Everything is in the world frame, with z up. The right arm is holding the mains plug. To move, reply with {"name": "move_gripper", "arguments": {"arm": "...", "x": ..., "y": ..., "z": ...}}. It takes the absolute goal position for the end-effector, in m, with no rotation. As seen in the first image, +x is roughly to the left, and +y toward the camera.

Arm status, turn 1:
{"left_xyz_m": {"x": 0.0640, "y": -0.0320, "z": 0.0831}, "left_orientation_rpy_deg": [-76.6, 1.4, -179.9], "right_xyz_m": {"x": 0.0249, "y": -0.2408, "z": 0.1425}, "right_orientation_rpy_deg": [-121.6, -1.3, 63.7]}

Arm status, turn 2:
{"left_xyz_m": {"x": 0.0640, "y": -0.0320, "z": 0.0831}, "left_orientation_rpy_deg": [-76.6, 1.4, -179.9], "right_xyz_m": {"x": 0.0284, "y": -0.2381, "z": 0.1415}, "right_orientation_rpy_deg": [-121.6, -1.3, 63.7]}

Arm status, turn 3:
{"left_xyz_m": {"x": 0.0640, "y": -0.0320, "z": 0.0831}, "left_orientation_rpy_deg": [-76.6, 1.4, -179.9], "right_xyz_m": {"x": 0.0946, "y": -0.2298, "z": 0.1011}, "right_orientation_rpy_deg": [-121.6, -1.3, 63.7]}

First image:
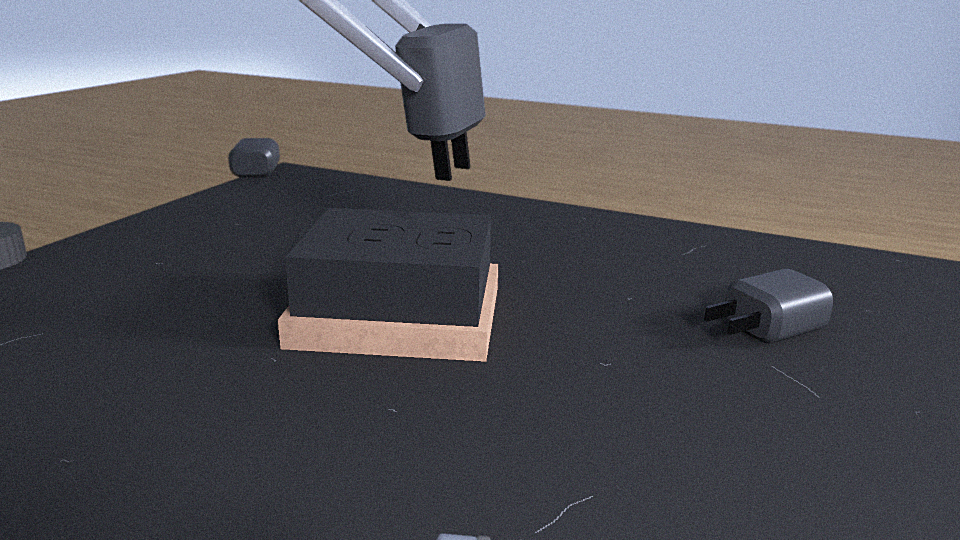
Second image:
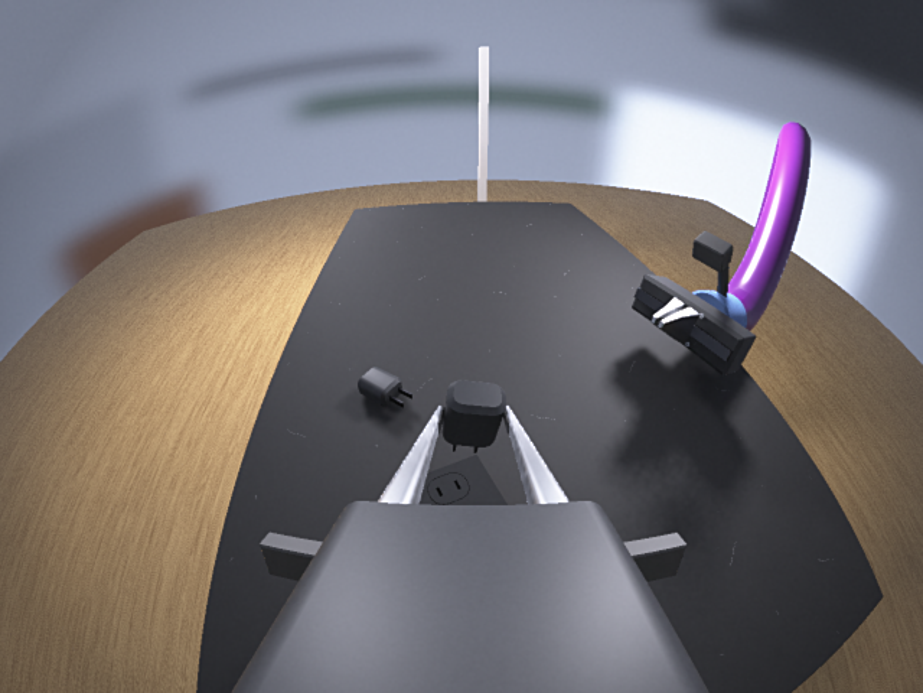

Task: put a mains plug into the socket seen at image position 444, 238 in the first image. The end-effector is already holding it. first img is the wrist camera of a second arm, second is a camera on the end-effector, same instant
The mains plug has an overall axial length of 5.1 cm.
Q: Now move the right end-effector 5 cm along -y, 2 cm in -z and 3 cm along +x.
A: {"name": "move_gripper", "arguments": {"arm": "right", "x": 0.1246, "y": -0.2798, "z": 0.0811}}
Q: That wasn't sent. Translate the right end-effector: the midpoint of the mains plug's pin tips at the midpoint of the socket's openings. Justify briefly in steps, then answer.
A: Now at {"x": 0.0946, "y": -0.2298, "z": 0.1011}
Move by {"x": 0.0052, "y": -0.0138, "z": -0.0303}
x: 0.0946 + 0.0052 = 0.0998
y: -0.2298 - 0.0138 = -0.2436
z: 0.1011 - 0.0303 = 0.0708
Answer: {"name": "move_gripper", "arguments": {"arm": "right", "x": 0.0998, "y": -0.2436, "z": 0.0708}}
